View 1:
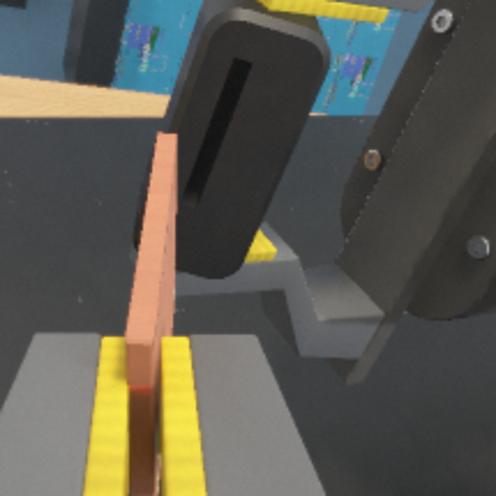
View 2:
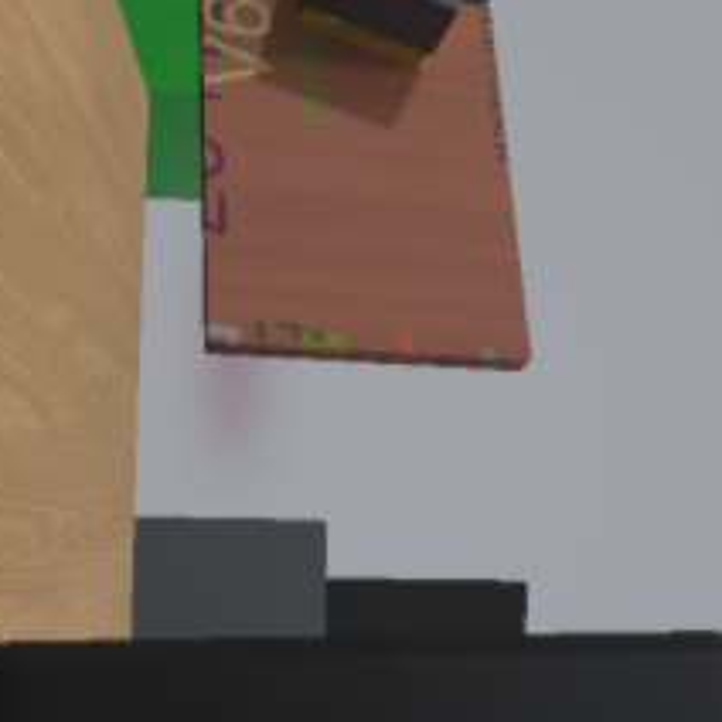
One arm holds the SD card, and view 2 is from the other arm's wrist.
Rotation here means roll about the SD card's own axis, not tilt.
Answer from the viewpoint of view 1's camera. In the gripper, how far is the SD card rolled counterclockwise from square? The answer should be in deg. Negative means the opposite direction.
1
